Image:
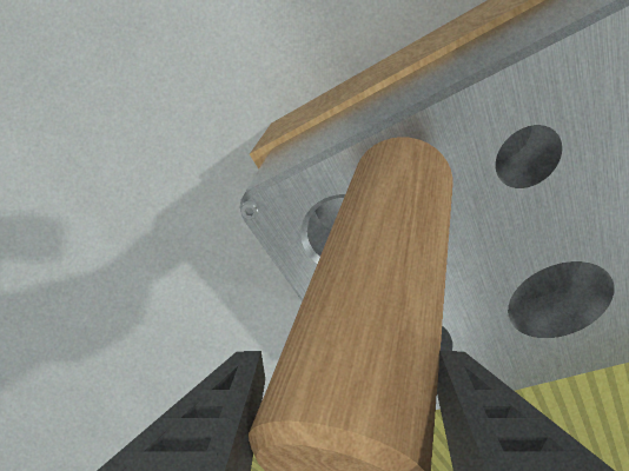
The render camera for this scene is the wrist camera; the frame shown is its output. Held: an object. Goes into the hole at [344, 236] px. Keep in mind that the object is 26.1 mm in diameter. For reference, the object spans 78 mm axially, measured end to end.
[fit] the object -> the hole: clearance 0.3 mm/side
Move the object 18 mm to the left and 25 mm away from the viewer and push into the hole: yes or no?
No. Tilt the object's rear end 11.5° to the right and 8.8° toward the viewer, pivoting on its tip. Then make that move, and guide it straight in.
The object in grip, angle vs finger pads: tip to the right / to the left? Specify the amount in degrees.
Right, 13.5°
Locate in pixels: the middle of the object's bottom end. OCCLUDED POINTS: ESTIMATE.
(402, 181)
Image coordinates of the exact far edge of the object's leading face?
(402, 215)
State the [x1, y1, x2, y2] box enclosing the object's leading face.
[363, 141, 444, 215]
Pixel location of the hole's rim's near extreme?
(341, 200)
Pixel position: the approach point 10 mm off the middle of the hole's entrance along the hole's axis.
(343, 251)
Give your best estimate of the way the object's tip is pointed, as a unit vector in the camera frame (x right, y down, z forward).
[0.23, -0.72, 0.65]
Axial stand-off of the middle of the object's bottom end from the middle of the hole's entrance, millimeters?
15 mm
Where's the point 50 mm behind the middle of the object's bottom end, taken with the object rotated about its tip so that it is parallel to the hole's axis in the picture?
(427, 294)
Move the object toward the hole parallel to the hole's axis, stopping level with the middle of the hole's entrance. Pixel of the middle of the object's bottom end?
(398, 161)
